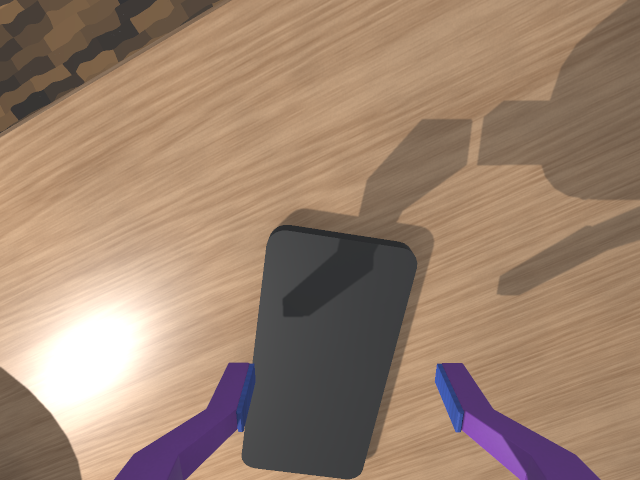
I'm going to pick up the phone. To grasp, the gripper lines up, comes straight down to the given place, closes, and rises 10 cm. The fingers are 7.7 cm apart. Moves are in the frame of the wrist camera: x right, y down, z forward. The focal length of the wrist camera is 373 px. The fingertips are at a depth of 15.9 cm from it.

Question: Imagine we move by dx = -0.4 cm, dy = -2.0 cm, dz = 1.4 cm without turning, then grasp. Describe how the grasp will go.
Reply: The fingers miss it, and close on air.
